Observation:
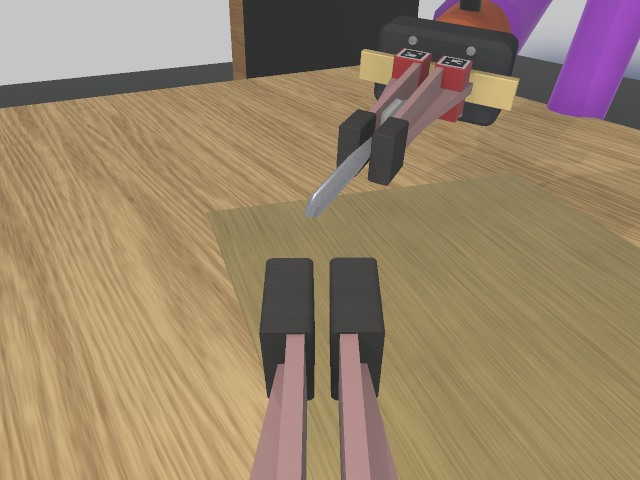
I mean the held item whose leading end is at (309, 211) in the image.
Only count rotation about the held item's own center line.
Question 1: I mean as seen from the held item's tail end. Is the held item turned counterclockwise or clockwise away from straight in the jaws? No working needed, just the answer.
counterclockwise
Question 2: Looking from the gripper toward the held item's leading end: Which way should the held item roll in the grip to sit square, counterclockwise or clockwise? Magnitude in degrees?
clockwise, 15°
